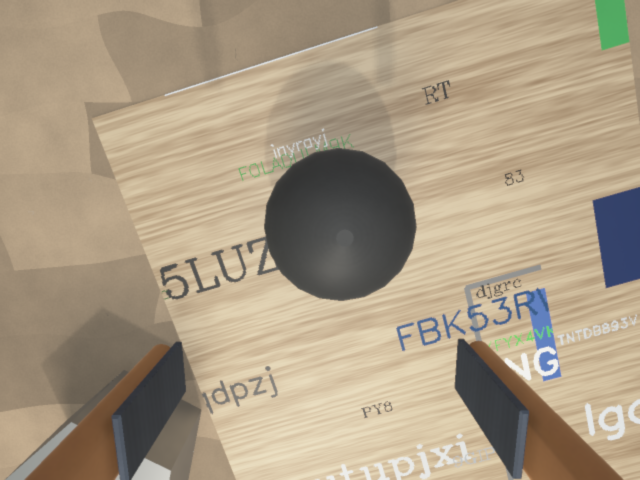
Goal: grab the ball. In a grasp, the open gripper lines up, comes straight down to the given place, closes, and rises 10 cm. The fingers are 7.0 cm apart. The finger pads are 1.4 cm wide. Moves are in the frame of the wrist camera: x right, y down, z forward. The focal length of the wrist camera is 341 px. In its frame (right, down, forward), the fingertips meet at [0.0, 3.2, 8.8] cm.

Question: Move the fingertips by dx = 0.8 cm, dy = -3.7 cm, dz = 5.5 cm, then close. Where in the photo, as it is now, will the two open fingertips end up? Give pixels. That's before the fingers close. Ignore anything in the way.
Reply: [255, 230] and [422, 228]

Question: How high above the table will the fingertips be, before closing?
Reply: 4.0 cm

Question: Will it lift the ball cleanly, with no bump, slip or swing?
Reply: Yes

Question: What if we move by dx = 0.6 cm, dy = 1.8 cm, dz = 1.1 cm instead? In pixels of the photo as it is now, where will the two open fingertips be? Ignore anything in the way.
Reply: [222, 413] and [462, 410]

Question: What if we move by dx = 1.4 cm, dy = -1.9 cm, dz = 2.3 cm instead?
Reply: [255, 282] and [470, 280]

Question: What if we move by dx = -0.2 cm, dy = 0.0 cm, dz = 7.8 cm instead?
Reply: [243, 307] and [387, 305]

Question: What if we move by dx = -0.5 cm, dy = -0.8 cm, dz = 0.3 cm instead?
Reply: [169, 331] and [431, 328]

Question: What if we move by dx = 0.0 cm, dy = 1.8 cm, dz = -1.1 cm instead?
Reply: [164, 465] and [475, 462]

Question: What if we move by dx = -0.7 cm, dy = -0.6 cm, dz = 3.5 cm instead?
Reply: [203, 312] and [397, 310]

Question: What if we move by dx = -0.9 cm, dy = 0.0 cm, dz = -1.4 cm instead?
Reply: [117, 390] and [441, 387]

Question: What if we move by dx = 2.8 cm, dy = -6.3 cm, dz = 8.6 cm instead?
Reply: [306, 181] and [443, 179]
